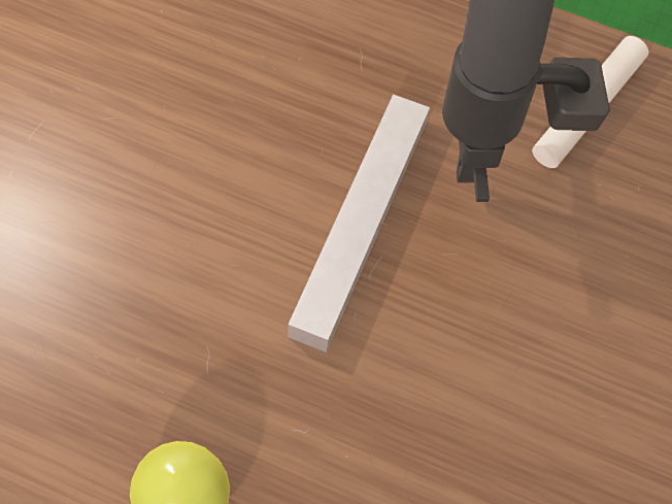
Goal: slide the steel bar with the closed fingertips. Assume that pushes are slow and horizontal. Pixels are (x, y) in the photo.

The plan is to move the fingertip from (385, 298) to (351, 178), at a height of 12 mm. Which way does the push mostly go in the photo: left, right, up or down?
up

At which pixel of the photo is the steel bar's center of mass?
(361, 218)

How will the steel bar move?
It slides along with almost no turn.
